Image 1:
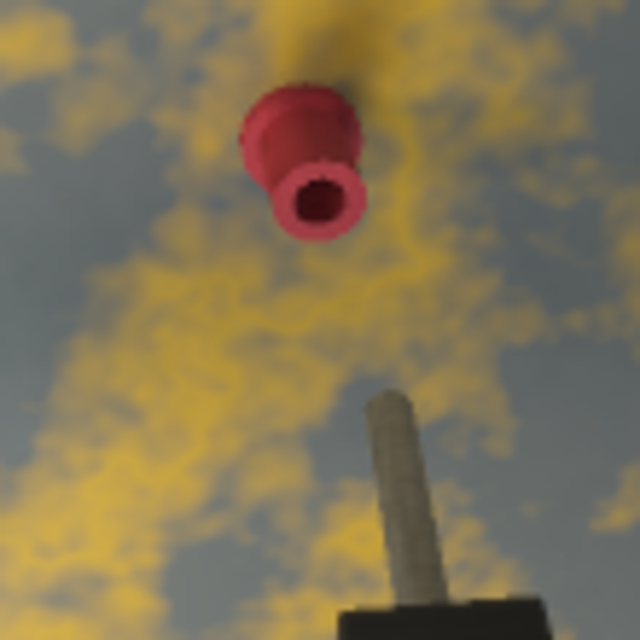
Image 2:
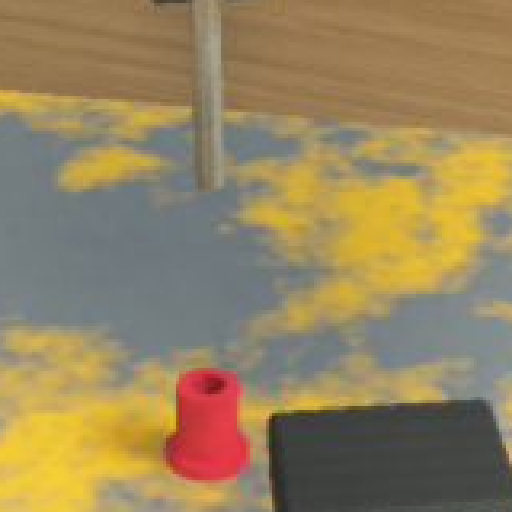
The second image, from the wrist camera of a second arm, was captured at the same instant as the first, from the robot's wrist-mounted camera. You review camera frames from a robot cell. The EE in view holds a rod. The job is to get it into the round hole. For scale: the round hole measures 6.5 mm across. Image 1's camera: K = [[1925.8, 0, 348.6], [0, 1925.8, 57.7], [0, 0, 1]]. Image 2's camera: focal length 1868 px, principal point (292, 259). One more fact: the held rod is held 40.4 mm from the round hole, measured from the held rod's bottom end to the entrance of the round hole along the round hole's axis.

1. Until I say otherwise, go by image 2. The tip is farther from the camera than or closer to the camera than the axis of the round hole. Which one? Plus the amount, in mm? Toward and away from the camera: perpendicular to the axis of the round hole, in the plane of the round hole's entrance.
Farther, 0.5 mm

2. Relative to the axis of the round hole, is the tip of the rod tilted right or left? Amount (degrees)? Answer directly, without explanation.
Right, 2°

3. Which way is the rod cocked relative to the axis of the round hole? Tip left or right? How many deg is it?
Right, 2°
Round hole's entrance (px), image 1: (320, 202)
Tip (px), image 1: (389, 410)
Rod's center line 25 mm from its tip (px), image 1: (417, 576)
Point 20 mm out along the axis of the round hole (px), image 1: (349, 297)
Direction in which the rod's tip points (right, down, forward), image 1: [-0.08, -0.43, 0.90]
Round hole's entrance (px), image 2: (207, 384)
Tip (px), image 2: (209, 182)
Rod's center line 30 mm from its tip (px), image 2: (204, 24)
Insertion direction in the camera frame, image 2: [-0.03, 0.87, 0.49]
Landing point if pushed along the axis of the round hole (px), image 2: (207, 383)
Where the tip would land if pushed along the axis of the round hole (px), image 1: (324, 201)
